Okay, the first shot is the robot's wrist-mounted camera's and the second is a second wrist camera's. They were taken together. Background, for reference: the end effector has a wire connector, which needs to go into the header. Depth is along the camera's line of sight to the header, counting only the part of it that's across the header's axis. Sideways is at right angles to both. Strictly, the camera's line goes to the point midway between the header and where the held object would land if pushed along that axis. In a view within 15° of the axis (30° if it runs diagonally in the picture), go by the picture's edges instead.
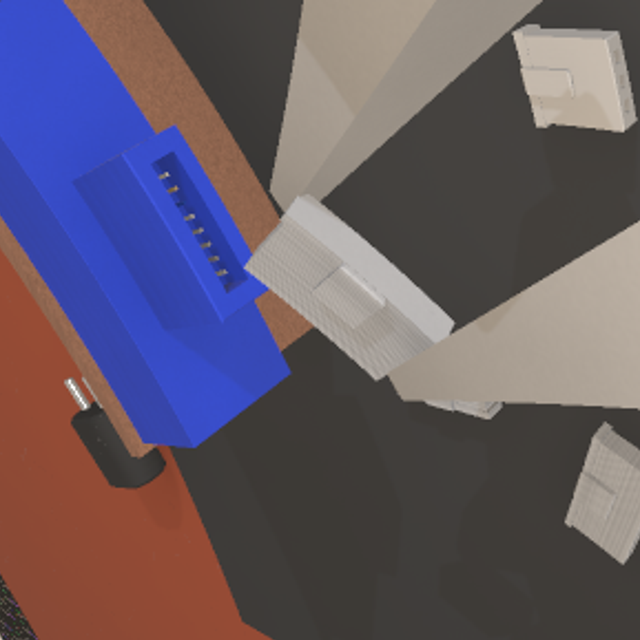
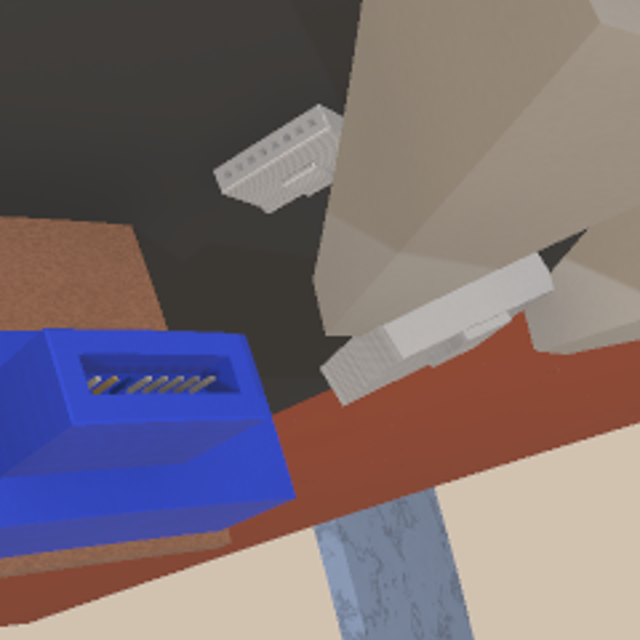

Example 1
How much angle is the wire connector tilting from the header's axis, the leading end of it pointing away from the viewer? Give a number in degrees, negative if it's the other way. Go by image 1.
6
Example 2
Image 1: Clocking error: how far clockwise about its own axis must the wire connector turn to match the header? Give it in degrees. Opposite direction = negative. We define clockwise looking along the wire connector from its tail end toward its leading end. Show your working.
Across its leading end, its midline runs from (250, 257) to (382, 369)
Matched to the header, that would run from (263, 245) to (371, 383)
So it's rolled about 15° anticlockwise
So: 15
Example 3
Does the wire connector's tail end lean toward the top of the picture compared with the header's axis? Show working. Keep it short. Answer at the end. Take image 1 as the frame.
Leading end at (318, 313)
10 mm back along its center line: (349, 287)
If it were straight, that would be at (361, 309)
The difference has a component of 23.1 px toward the top of the picture
At about 6.81 px/mm, that's 23.1 / 6.81 = 3.4 mm
Its tail end leans asin(3.4 / 10) = 20° that way, so its leading end points toward the bottom of the picture
So: Yes
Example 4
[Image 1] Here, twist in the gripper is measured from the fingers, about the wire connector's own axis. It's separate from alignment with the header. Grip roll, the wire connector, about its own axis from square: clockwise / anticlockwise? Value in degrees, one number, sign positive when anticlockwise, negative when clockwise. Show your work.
Across its leading end, its midline runs from (250, 257) to (382, 369)
Square in the fingers, that would run from (271, 241) to (363, 388)
So it's rolled about 24° anticlockwise
So: 24
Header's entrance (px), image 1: (201, 221)
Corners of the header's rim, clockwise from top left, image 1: (150, 163), (173, 150), (248, 279), (227, 293)
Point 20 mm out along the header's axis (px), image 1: (267, 201)
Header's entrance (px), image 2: (164, 373)
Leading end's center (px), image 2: (405, 352)
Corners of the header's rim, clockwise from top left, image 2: (78, 354), (228, 355), (241, 392), (90, 394)
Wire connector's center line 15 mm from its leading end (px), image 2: (462, 305)
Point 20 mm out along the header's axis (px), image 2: (255, 312)
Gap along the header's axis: 28.0 mm
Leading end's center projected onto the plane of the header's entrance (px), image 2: (268, 423)
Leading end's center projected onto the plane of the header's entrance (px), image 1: (219, 323)
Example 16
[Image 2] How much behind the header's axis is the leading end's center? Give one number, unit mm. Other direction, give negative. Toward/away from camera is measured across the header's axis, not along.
13.4
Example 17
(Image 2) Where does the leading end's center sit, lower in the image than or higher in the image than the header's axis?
Lower
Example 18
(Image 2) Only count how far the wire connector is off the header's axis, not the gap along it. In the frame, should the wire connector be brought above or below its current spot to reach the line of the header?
Above
